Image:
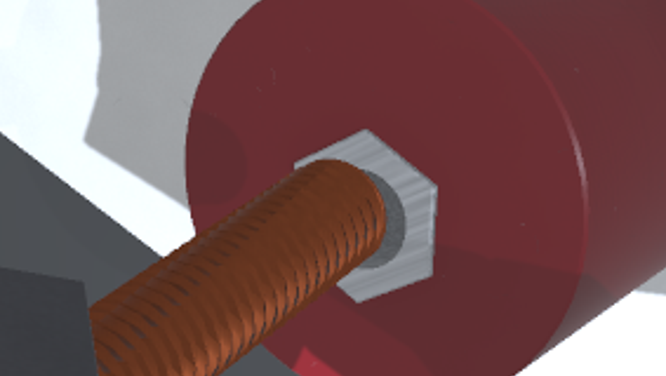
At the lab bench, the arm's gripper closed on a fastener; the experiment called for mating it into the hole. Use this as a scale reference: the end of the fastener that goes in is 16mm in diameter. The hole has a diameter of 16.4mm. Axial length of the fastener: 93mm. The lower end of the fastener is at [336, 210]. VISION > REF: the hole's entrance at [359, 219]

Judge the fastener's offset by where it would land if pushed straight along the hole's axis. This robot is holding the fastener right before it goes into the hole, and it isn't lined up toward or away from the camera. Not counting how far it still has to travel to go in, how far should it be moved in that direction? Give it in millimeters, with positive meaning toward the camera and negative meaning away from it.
-15.8 mm
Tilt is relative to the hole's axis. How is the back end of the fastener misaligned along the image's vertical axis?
Tilted down
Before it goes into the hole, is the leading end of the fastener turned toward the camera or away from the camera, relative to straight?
away
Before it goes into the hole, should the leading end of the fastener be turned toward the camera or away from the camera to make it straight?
toward
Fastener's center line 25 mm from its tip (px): [243, 278]
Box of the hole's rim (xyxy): [314, 168, 406, 269]
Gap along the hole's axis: 25.7 mm
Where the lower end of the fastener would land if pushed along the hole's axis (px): [431, 163]
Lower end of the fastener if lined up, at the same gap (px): [264, 267]
